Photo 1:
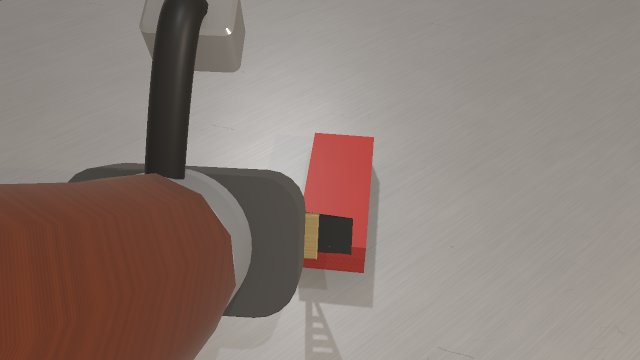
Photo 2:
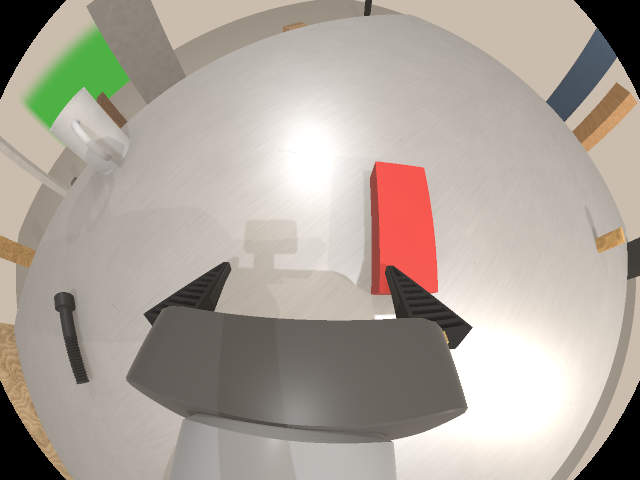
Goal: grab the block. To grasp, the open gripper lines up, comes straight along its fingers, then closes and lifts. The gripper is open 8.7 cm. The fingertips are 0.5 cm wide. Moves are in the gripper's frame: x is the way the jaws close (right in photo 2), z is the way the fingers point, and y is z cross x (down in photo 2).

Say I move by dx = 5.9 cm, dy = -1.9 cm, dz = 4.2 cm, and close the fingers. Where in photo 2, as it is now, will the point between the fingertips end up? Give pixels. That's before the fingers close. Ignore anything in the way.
(397, 207)

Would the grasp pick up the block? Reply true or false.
true

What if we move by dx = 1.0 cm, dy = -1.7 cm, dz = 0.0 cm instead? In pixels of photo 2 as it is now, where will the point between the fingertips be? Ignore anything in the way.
(324, 242)
